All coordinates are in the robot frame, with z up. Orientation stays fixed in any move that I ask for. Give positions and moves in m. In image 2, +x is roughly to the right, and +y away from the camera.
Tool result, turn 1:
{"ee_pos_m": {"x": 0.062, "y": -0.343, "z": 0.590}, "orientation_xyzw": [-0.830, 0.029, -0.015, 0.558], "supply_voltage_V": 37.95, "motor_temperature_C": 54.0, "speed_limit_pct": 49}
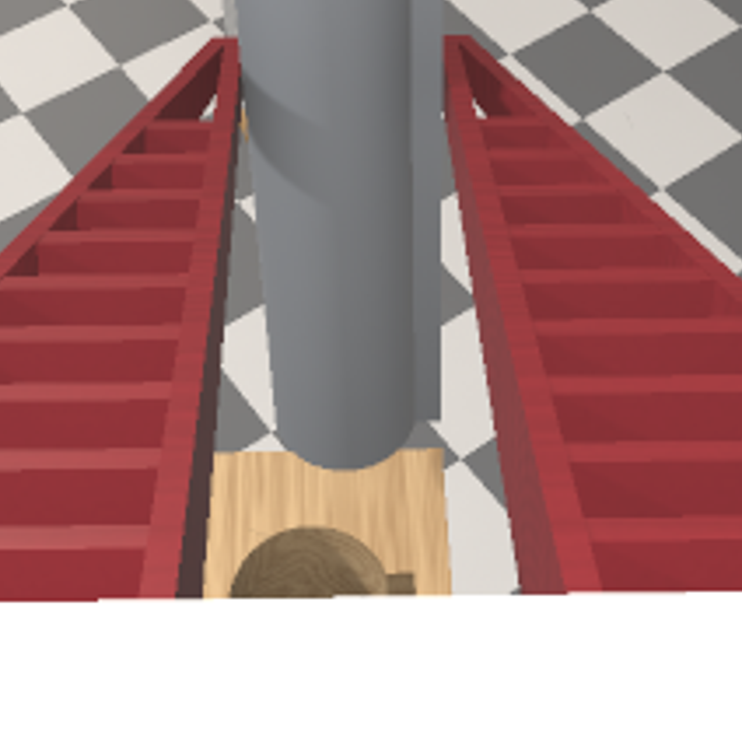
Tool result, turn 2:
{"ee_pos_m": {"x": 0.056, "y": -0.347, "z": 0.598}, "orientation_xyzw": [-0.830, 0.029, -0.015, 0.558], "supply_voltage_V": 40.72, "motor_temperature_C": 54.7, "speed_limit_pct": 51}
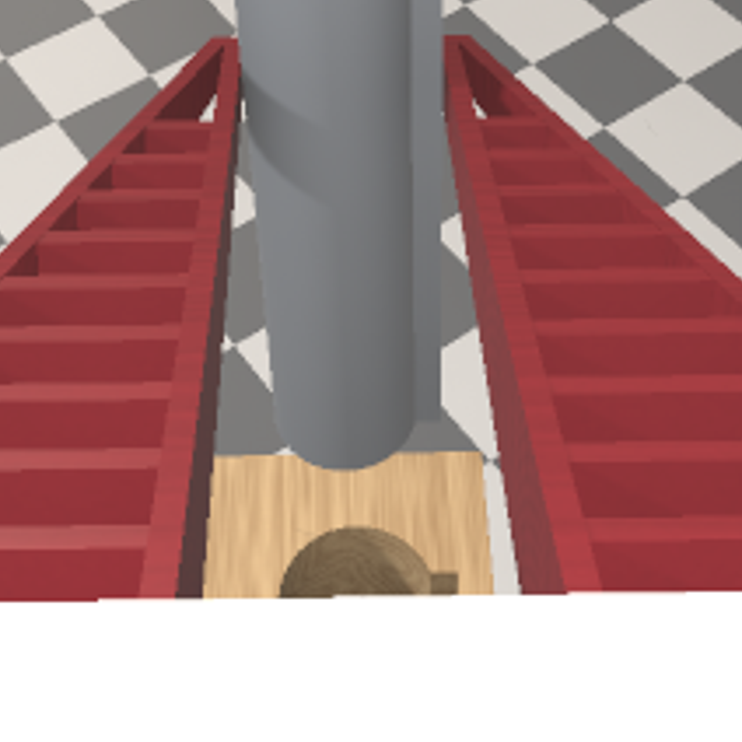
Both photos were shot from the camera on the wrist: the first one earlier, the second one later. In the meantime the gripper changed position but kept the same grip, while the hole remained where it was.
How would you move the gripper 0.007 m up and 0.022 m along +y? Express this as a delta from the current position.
{"x": 0.000, "y": 0.022, "z": 0.007}

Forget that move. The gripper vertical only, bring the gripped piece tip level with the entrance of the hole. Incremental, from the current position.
{"x": 0.000, "y": 0.000, "z": -0.025}

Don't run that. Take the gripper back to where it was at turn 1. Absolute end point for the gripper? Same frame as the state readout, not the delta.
{"x": 0.062, "y": -0.343, "z": 0.590}
